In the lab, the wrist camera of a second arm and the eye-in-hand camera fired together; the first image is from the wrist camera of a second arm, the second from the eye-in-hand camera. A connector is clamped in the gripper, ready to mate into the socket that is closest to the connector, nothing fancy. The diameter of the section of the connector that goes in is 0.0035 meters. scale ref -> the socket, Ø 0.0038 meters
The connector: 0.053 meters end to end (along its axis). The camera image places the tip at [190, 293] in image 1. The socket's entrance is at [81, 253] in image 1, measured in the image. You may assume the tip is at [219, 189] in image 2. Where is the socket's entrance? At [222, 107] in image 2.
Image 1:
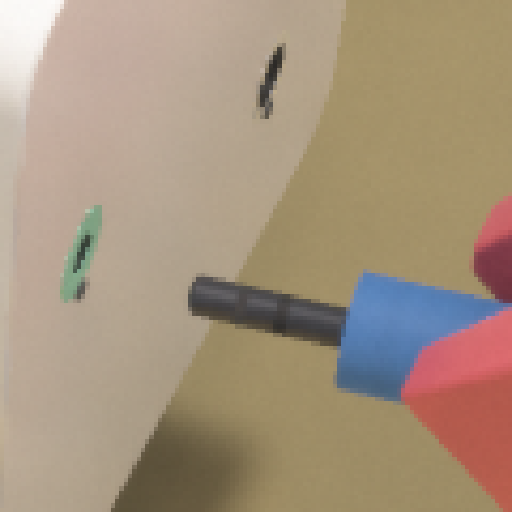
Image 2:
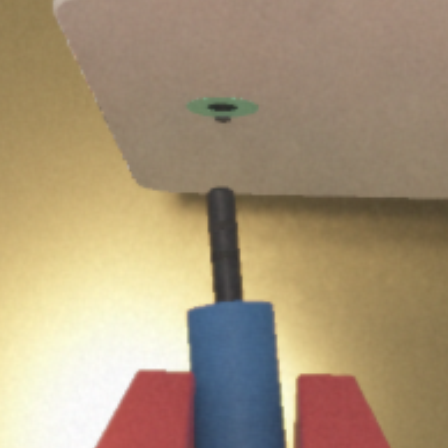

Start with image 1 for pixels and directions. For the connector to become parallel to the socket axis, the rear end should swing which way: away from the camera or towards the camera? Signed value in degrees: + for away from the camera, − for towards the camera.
-1
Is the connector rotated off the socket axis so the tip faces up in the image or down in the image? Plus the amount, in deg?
7 deg down
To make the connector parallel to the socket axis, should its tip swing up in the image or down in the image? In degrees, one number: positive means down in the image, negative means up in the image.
-7
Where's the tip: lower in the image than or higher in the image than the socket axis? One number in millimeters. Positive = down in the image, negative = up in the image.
0
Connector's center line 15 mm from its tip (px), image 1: [362, 332]
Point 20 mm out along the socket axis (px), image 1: [298, 331]
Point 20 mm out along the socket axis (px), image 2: [218, 272]
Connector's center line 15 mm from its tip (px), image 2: [230, 317]
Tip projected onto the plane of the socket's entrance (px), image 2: [221, 107]
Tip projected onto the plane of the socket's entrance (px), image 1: [81, 254]
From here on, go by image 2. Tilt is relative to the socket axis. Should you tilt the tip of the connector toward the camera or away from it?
toward
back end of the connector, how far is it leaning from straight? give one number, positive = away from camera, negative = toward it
-3°
